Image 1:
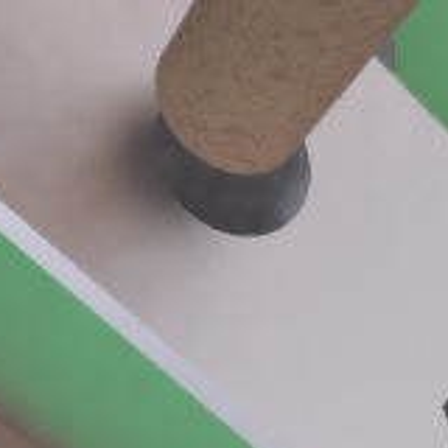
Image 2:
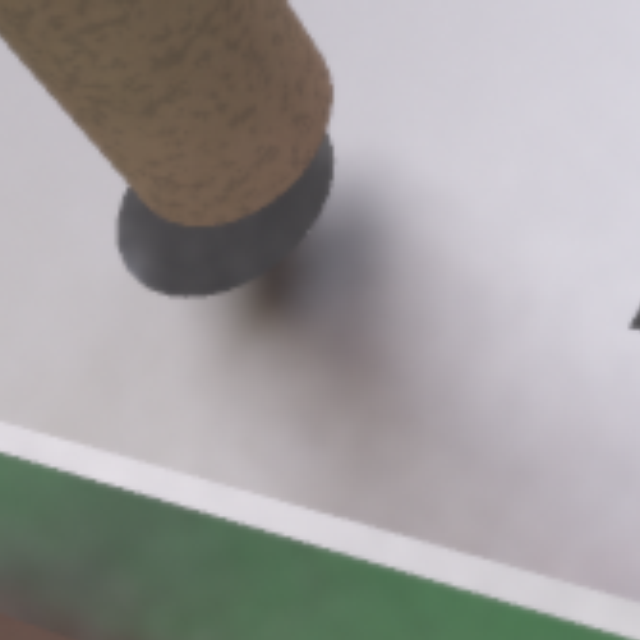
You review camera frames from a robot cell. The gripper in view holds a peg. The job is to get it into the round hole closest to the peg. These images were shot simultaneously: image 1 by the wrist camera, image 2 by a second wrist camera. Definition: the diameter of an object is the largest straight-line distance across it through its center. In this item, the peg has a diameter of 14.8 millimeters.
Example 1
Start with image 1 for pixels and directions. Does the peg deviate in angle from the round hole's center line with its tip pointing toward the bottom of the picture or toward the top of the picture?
Down
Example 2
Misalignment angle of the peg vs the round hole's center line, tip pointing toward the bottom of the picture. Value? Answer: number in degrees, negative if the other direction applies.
7
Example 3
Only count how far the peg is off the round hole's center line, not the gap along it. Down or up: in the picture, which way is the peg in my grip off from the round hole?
up
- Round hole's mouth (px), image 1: (234, 156)
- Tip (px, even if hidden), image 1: (224, 109)
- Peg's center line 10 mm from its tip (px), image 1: (261, 57)
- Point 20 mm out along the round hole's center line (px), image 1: (306, 80)
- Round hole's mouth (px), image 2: (221, 197)
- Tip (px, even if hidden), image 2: (235, 136)
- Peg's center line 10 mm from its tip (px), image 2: (182, 65)
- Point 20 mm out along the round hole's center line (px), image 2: (116, 29)
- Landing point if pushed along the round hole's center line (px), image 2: (269, 193)
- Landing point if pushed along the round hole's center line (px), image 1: (201, 136)
